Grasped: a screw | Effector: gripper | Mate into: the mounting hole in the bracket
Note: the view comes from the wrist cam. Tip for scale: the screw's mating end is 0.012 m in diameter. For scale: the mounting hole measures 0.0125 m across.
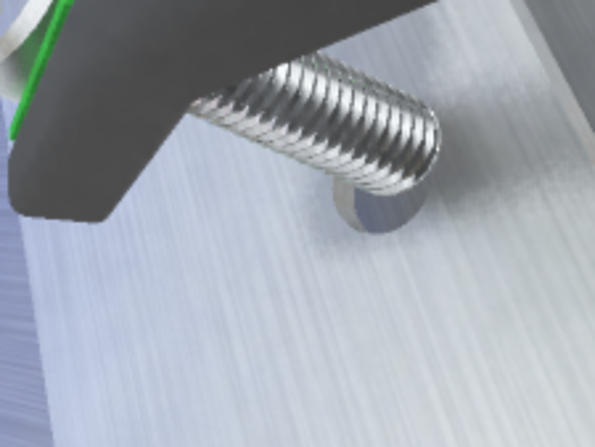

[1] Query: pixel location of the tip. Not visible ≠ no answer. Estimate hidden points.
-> (395, 146)
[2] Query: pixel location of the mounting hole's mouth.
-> (380, 180)
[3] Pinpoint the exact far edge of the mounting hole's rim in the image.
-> (339, 161)
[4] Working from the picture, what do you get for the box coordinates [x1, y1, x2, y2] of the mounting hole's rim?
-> [332, 128, 431, 234]
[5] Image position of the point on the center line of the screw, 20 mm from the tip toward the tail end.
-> (271, 90)
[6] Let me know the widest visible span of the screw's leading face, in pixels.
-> 104 px
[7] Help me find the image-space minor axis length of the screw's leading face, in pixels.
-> 86 px
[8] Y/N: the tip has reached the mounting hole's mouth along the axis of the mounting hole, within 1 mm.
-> Yes
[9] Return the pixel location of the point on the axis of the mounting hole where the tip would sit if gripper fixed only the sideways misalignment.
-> (379, 180)
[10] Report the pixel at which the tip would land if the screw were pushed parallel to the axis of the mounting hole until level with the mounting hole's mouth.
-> (396, 146)
